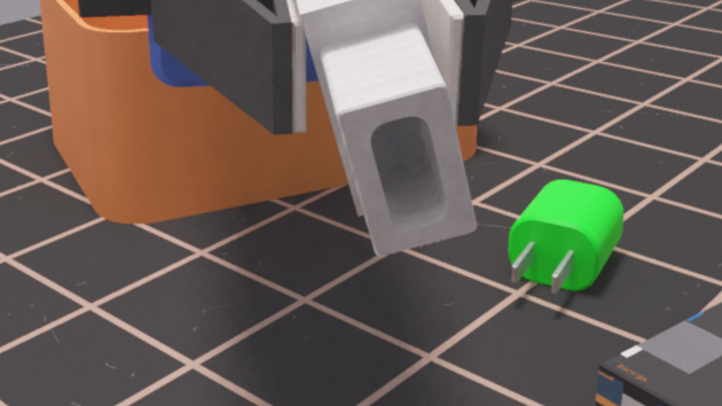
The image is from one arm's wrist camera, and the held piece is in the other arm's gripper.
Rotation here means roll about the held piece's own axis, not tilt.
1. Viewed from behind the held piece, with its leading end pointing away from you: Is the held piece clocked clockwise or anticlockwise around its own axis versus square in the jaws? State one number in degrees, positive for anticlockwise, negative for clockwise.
-15
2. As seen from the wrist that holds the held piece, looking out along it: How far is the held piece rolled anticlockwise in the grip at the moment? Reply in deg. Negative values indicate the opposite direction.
-15
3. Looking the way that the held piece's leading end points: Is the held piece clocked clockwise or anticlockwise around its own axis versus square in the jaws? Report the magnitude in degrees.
clockwise, 15°
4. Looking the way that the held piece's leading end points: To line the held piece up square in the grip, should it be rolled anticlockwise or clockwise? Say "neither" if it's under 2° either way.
anticlockwise
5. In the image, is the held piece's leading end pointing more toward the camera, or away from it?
toward
